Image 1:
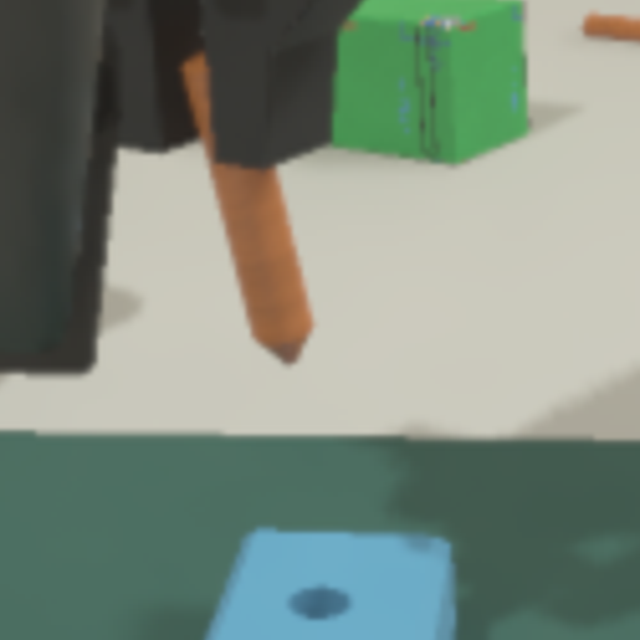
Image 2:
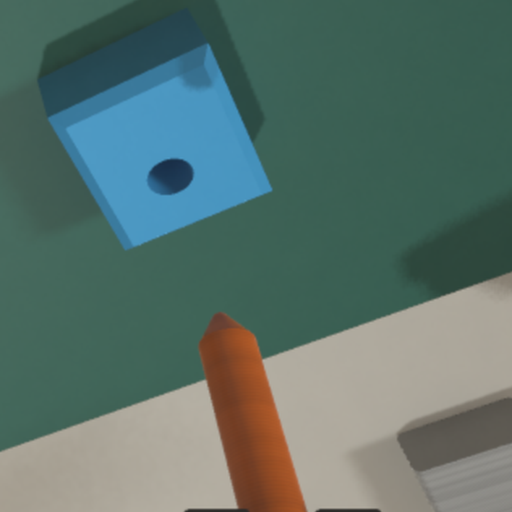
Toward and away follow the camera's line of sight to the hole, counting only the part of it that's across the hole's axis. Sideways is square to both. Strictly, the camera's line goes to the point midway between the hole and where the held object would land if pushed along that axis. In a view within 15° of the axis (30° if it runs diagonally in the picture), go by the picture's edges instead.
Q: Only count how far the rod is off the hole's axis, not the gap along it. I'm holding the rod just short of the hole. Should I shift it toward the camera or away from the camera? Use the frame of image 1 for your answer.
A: I should shift it toward the camera.

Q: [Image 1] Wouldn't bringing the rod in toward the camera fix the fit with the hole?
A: Yes

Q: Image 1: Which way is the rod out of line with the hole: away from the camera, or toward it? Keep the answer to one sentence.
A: It is out of line away from the camera.

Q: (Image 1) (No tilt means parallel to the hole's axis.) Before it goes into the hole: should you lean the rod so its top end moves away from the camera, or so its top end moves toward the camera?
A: away

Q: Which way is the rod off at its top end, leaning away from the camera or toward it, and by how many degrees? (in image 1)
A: Toward the camera, 5.7°

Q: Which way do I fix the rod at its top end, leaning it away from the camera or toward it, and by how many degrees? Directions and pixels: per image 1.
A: Away from the camera, 5.7°

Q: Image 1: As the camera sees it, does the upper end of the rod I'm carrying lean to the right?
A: No

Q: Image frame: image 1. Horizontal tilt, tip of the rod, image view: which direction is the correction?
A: Left

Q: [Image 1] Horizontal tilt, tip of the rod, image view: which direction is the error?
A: Right

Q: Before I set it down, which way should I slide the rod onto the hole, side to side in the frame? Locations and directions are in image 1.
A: Right

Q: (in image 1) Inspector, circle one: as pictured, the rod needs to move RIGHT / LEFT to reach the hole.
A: Right

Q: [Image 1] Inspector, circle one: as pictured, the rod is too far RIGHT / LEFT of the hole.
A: Left
